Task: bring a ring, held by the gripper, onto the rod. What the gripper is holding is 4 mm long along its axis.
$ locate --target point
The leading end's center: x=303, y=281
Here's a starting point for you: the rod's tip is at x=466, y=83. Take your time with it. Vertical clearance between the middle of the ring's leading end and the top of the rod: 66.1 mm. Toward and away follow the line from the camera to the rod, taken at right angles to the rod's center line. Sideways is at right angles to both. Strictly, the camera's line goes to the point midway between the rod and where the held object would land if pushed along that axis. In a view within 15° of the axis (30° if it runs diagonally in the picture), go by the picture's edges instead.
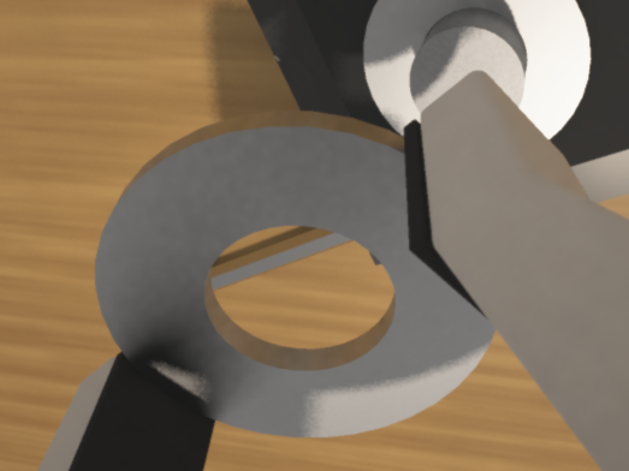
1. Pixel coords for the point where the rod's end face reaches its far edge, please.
x=443, y=131

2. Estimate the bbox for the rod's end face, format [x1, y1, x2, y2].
[409, 26, 524, 136]

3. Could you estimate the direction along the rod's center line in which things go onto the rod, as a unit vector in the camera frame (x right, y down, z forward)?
[0.20, -0.37, 0.91]

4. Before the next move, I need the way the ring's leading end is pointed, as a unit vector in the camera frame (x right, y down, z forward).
[0.00, -0.49, 0.87]

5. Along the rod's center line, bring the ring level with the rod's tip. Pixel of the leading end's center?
x=395, y=112

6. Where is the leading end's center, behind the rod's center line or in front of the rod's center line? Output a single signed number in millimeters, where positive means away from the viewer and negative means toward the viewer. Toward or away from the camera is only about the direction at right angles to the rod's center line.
+12.2

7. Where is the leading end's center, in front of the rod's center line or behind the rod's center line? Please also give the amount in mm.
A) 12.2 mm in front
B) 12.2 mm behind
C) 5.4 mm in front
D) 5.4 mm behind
B

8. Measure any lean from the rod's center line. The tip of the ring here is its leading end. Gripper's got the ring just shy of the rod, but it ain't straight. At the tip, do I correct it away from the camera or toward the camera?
Away

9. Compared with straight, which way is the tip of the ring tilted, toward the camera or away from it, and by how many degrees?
Toward the camera, 3°

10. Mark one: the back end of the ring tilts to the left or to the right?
right
